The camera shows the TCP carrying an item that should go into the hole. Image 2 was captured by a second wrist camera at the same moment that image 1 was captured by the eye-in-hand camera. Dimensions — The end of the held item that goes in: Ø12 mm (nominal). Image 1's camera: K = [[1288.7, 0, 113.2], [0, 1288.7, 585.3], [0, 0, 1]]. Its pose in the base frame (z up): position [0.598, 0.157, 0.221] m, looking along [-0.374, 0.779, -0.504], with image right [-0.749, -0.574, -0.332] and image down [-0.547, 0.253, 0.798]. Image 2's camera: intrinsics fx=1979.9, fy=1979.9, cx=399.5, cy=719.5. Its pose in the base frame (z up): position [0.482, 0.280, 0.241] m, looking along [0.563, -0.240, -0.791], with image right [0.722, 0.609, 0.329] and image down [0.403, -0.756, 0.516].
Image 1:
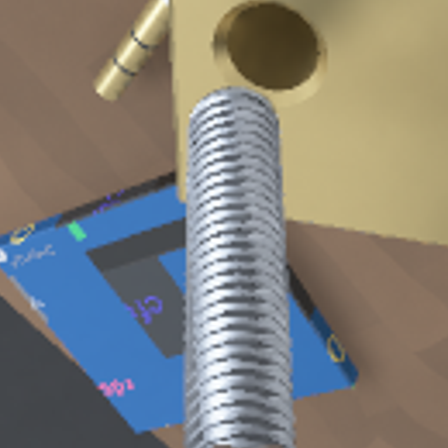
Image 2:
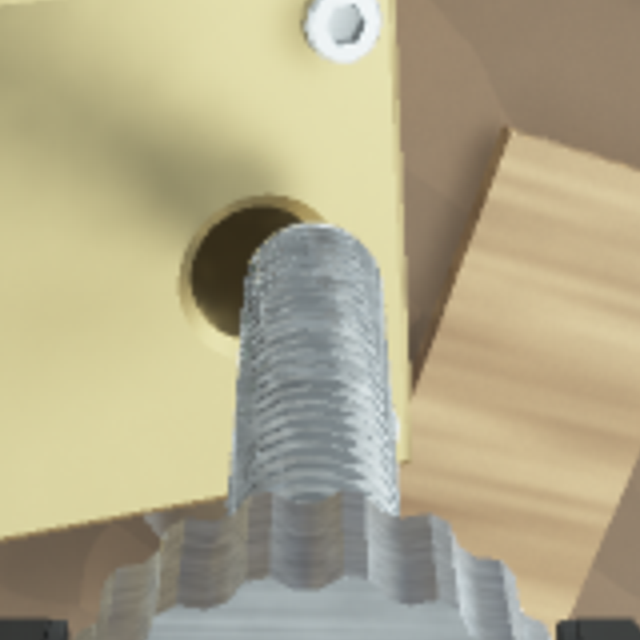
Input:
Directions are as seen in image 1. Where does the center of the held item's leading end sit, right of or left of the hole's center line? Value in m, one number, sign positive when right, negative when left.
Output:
-0.0005

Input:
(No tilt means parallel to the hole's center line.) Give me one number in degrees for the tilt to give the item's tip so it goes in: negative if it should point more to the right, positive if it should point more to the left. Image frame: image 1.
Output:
-16°

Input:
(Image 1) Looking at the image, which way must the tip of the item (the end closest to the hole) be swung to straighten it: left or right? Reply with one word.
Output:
right

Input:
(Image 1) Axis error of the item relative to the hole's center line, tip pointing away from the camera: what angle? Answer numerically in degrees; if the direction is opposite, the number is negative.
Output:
6

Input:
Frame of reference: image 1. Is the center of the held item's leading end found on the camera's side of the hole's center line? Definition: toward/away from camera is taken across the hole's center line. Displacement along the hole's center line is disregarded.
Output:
no

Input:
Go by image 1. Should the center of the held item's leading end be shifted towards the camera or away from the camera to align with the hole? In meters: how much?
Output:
towards, 0.0035 m
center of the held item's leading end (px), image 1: [233, 123]
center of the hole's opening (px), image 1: [269, 55]
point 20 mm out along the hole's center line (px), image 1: [225, 150]
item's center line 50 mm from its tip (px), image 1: [238, 416]
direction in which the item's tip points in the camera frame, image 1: [0.04, -0.83, 0.56]
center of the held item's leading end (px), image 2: [313, 285]
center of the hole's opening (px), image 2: [262, 279]
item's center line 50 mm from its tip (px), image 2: [313, 575]
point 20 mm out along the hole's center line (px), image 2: [328, 362]
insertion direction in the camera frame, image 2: [-0.33, -0.52, 0.79]
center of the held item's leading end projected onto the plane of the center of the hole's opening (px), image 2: [278, 244]
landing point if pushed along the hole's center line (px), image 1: [256, 73]

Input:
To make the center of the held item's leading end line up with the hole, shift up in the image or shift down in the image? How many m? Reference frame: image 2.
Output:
down, 0.0031 m

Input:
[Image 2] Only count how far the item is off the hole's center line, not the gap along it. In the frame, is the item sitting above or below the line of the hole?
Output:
Above
